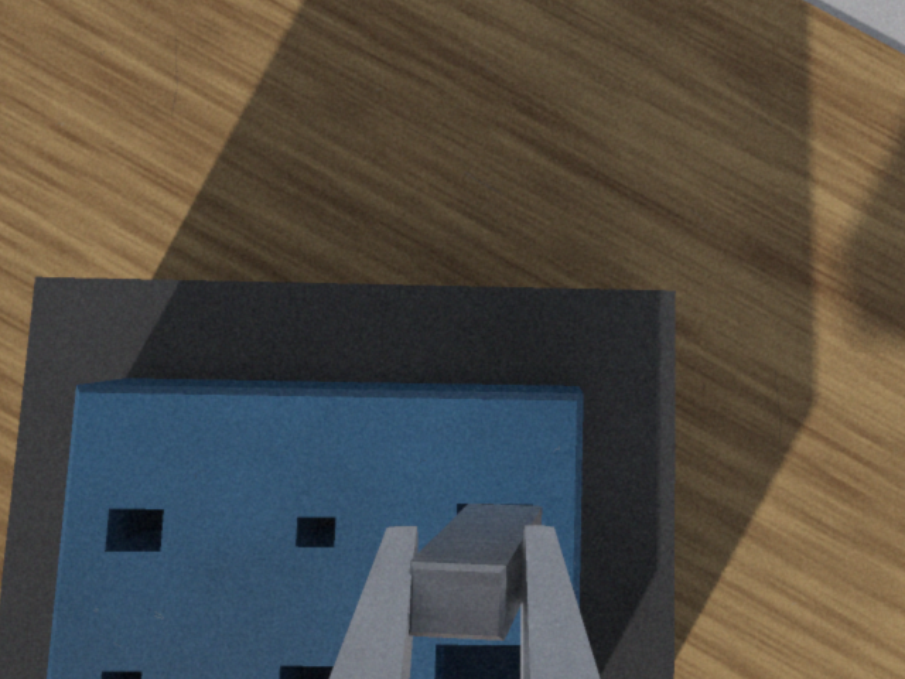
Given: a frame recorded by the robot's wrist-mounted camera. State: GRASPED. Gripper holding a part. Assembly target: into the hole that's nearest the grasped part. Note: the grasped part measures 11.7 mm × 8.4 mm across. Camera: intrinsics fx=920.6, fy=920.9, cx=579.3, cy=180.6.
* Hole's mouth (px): (494, 533)
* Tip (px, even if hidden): (504, 531)
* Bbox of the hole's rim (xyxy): [454, 503, 533, 564]
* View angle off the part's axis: 15°
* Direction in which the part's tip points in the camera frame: [0.08, 0.15, 0.99]
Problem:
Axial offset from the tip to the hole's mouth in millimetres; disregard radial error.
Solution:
Hard to tell when looking along the axis: about 2 to 21 mm. A look from the side would help.
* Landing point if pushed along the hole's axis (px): (508, 510)
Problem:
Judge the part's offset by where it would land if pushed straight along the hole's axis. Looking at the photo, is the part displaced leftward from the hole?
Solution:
No
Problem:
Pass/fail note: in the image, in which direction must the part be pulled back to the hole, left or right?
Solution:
Left
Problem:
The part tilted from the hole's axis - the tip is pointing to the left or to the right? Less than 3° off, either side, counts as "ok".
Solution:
Right
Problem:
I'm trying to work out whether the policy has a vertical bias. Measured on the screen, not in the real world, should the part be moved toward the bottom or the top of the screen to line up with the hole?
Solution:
Bottom
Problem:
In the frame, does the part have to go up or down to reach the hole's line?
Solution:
It has to go down in the frame.
